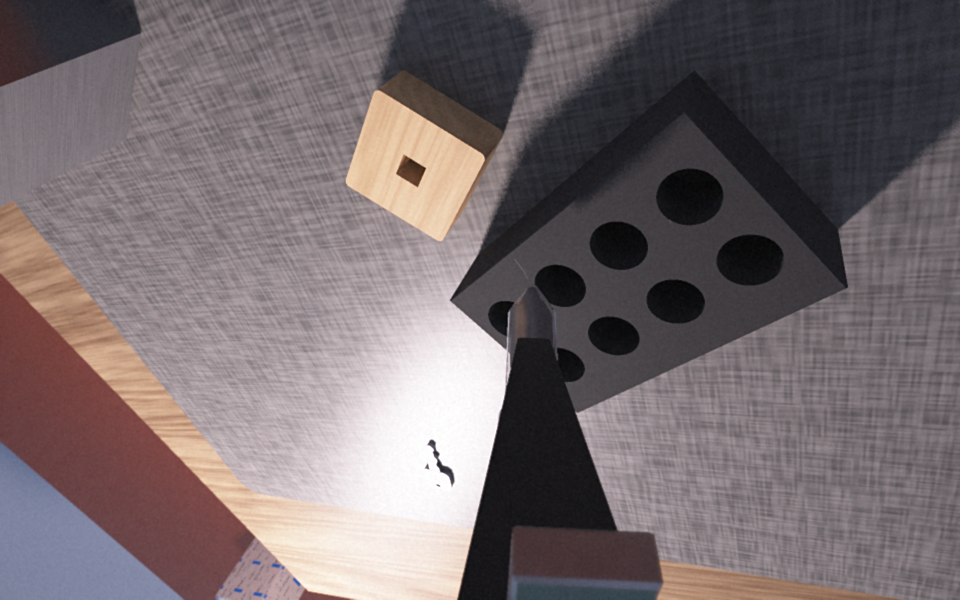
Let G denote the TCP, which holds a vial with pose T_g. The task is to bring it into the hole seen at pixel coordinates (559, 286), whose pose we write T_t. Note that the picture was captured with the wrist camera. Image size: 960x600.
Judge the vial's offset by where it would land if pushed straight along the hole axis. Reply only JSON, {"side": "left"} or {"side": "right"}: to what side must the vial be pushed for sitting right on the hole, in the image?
{"side": "right"}

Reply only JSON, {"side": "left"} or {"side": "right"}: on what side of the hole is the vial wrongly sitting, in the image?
{"side": "left"}

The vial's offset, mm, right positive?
-8.3 mm

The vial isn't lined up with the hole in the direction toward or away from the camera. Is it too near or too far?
Too near

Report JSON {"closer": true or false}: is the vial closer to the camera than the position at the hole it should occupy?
{"closer": true}

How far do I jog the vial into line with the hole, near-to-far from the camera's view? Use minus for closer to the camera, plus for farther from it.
+6.3 mm

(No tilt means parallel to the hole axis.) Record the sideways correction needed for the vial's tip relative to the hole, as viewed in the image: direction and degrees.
Right, 16°
